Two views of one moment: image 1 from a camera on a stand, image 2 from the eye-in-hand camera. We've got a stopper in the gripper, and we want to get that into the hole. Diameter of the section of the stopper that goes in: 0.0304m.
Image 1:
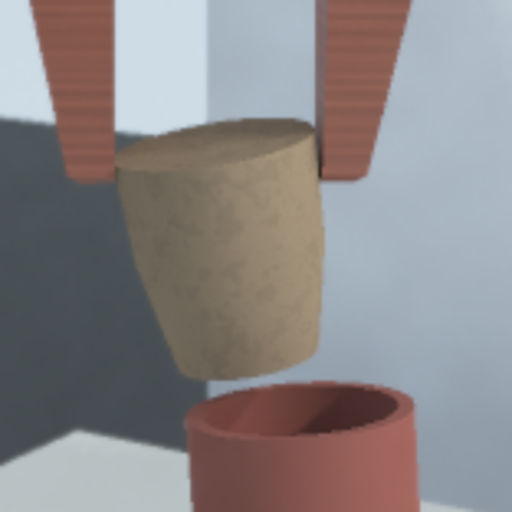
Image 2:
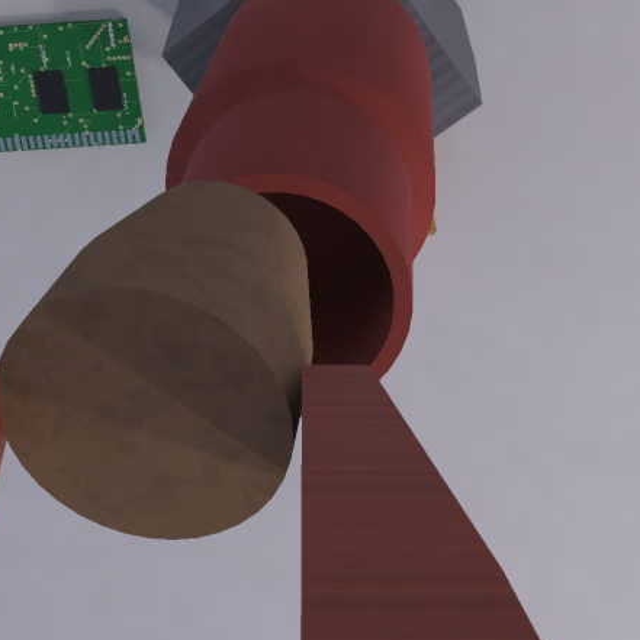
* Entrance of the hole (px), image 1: [300, 409]
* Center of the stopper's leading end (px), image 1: [248, 355]
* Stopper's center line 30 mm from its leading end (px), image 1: [218, 176]
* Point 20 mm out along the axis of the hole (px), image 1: [293, 286]
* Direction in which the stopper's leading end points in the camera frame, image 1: [0.14, 0.95, 0.27]
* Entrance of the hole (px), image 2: [278, 301]
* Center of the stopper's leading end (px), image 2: [218, 263]
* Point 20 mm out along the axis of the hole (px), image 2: [265, 371]
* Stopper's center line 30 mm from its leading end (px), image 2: [156, 393]
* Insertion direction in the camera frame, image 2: [0.03, -0.50, 0.86]
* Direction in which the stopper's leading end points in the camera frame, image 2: [0.14, -0.56, 0.81]
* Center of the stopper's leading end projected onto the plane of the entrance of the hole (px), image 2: [225, 241]
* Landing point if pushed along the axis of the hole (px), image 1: [251, 400]

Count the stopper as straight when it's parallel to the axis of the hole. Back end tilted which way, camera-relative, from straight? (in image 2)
Away from the camera.

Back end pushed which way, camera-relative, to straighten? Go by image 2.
Toward the camera.

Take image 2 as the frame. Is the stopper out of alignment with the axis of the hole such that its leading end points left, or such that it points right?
Right

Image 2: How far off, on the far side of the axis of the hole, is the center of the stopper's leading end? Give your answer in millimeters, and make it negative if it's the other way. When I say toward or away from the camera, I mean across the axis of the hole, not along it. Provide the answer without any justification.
-6.6

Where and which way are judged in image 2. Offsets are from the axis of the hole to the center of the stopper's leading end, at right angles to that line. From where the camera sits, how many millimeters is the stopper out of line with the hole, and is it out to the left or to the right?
8.9 mm, to the left

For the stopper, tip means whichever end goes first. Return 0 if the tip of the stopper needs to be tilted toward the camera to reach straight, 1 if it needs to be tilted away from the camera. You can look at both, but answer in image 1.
0

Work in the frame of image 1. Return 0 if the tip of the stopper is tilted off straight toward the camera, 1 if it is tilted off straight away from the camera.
1
